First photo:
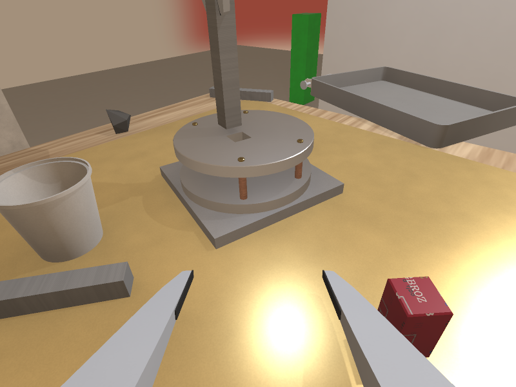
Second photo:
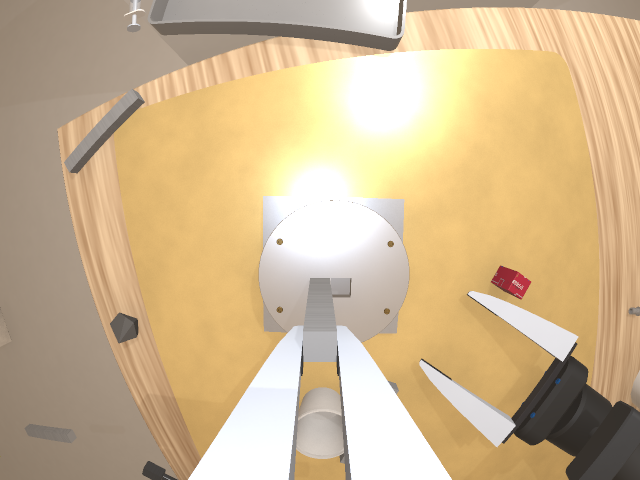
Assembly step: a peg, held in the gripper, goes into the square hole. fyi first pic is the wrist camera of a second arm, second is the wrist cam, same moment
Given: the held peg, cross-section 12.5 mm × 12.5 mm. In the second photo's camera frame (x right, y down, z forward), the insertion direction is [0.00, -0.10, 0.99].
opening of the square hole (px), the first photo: (238, 136)
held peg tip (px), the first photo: (229, 124)
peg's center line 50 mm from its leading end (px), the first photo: (223, 48)
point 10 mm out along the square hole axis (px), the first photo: (237, 123)
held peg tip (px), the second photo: (319, 287)
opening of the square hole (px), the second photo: (341, 287)
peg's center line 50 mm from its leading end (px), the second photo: (319, 312)
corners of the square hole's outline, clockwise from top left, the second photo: (331, 277), (351, 278), (350, 297), (330, 297)
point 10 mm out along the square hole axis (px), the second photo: (342, 291)
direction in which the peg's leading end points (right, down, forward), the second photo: [0.00, -0.10, 0.99]
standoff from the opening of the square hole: 0.0042 m
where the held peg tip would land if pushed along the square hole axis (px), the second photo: (319, 286)
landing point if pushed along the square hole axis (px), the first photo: (230, 130)
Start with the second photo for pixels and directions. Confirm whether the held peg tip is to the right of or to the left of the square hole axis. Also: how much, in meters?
left, 0.0136 m
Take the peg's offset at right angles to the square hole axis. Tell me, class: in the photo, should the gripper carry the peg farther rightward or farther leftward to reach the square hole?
It should carry it farther rightward.
